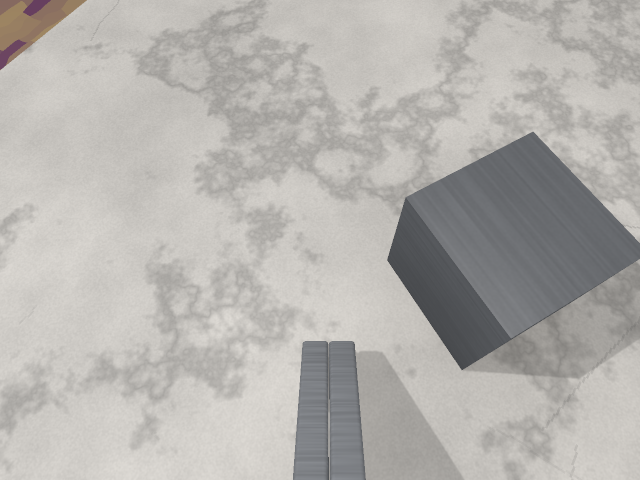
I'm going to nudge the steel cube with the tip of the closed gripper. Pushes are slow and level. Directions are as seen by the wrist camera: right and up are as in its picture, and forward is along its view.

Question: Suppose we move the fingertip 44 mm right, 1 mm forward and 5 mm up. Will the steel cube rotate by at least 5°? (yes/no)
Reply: yes

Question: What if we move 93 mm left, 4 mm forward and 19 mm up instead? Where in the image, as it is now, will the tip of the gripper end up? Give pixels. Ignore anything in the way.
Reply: [18, 288]
